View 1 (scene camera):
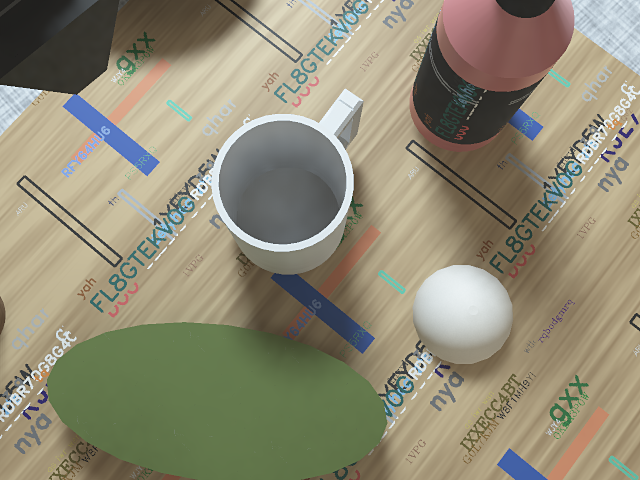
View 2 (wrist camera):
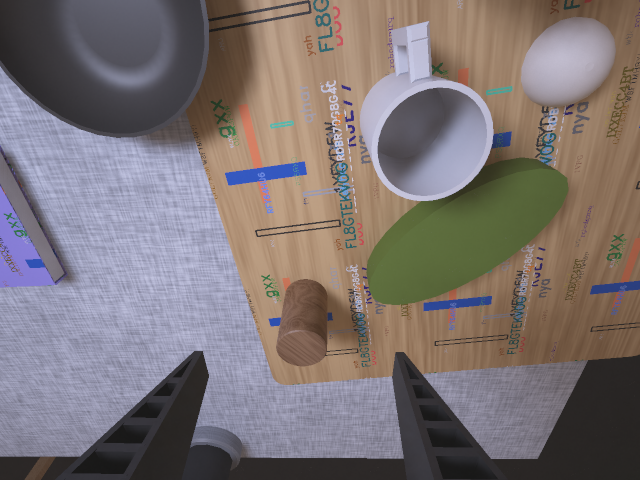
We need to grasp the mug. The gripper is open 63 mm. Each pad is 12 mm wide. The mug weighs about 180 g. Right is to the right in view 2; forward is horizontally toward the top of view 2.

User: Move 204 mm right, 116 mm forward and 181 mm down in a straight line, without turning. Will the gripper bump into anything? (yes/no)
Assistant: no
